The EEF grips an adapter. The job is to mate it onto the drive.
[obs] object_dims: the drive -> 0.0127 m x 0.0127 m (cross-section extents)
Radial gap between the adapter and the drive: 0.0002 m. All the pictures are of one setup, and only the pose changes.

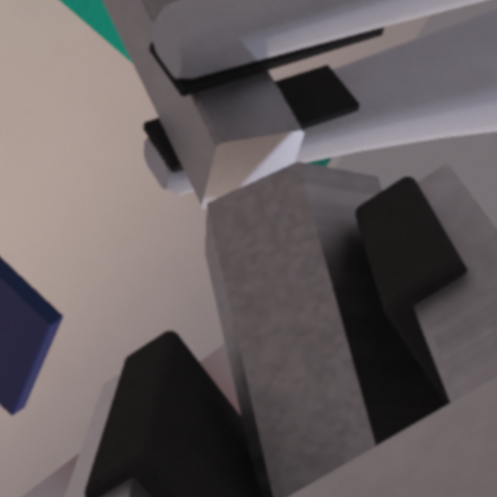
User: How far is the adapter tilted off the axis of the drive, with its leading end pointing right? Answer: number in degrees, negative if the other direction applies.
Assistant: +12
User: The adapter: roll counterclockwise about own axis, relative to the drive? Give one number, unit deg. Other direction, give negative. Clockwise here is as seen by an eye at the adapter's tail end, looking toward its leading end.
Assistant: -19
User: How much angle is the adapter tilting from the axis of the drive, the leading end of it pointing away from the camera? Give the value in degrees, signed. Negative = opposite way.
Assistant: -4
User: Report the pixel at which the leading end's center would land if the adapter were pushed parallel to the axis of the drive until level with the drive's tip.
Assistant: (263, 168)
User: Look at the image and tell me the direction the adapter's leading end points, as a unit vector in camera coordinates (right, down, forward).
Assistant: [-0.20, -0.90, 0.38]

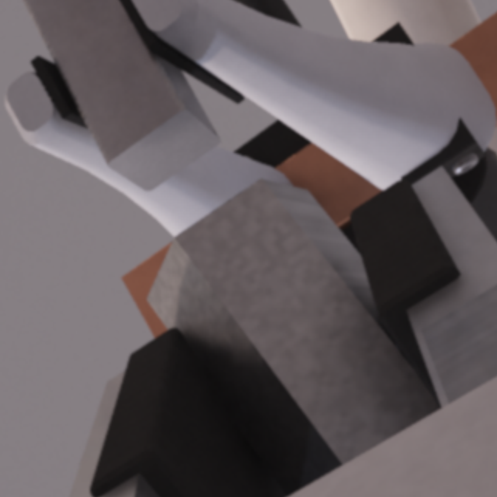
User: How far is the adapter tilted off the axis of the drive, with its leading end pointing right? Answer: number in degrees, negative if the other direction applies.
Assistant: -8
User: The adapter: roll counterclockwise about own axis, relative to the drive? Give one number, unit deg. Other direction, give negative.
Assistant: +12
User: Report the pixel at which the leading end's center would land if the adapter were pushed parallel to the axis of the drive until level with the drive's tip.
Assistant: (178, 154)
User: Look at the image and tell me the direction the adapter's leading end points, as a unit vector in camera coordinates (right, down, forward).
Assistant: [-0.56, -0.77, 0.30]

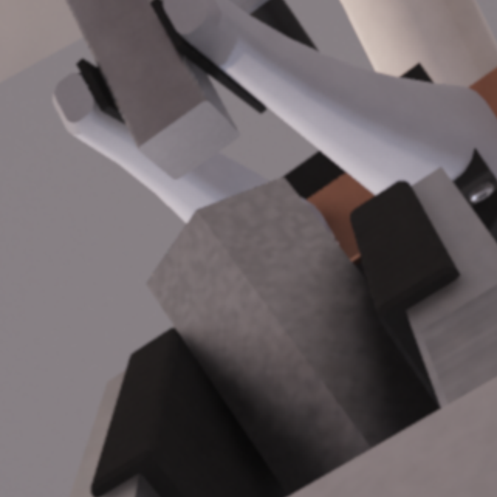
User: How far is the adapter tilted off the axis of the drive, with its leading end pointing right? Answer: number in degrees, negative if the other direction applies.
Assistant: -8
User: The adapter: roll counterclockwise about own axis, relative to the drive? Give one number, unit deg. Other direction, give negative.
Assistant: -6
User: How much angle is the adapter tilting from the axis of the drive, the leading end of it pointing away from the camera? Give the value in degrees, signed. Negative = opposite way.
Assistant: +2
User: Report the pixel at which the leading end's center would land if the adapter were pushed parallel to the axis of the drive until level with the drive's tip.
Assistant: (160, 112)
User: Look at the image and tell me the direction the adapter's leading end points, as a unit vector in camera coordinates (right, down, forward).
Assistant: [-0.51, -0.74, 0.43]

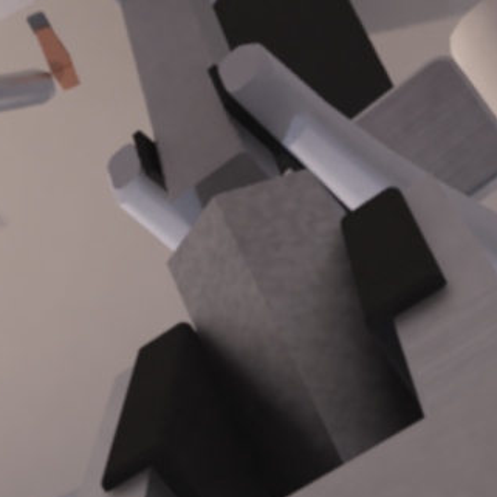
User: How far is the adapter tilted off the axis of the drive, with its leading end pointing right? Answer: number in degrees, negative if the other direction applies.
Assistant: -6
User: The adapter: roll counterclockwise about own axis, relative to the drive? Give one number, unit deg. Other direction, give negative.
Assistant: -3
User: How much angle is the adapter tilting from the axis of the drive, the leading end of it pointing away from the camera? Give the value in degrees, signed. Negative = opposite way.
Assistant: -19
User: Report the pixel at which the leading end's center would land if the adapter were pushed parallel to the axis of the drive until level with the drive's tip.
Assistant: (246, 206)
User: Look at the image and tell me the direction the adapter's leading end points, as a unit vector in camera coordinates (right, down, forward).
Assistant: [-0.37, -0.81, 0.45]

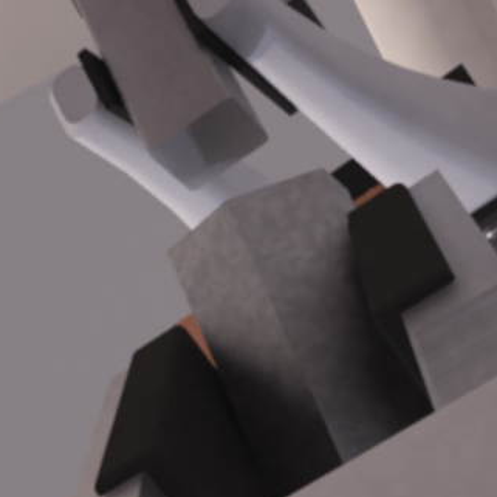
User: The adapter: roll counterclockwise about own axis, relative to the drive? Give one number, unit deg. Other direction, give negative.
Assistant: 0
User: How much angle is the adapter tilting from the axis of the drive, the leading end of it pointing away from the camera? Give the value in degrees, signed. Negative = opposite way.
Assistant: -14
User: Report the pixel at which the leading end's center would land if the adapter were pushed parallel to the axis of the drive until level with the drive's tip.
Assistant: (227, 160)
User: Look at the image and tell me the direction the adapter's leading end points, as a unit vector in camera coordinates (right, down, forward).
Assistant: [-0.39, -0.90, 0.18]

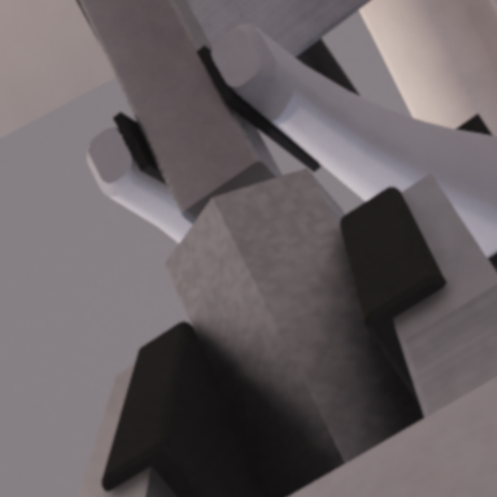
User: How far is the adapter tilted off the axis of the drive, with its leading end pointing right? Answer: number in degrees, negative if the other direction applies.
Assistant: 0
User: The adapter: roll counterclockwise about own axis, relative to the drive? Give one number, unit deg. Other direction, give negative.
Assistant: 0
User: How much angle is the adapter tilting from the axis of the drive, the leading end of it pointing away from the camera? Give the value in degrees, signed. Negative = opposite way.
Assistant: 0
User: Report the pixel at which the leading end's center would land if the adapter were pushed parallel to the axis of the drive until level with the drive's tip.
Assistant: (239, 205)
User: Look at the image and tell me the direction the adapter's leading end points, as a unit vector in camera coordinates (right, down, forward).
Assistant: [-0.38, -0.81, 0.44]

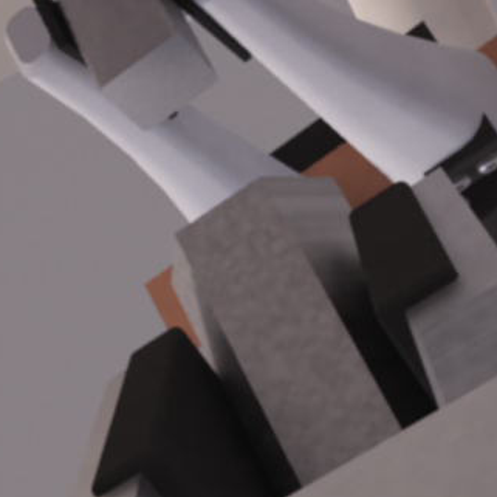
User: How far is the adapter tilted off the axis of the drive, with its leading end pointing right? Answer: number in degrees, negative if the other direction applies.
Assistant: -1
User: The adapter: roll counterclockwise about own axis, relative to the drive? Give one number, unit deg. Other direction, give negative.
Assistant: +30
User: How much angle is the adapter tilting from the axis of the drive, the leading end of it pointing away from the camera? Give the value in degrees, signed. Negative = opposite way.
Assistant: -4
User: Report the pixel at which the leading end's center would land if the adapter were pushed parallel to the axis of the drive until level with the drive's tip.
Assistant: (188, 114)
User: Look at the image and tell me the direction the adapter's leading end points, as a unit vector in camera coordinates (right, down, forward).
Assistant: [-0.42, -0.84, 0.34]

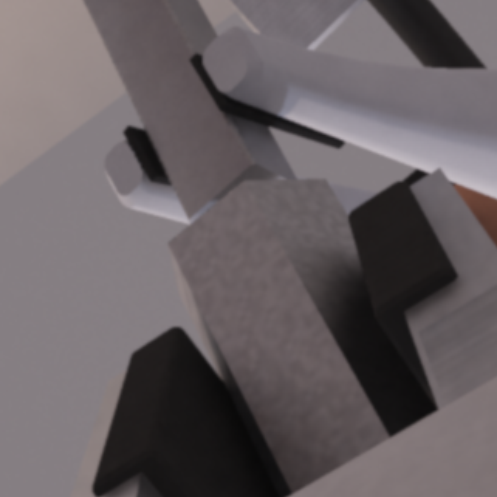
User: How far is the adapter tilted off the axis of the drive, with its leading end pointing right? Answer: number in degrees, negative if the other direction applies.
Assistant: -2
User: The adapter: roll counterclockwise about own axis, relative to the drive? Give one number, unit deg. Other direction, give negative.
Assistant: -35
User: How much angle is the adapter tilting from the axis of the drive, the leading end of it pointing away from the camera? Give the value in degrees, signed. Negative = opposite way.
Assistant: 0
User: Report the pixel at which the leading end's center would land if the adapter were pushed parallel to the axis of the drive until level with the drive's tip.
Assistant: (229, 197)
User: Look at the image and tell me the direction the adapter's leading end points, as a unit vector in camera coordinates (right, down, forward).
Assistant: [-0.40, -0.80, 0.45]
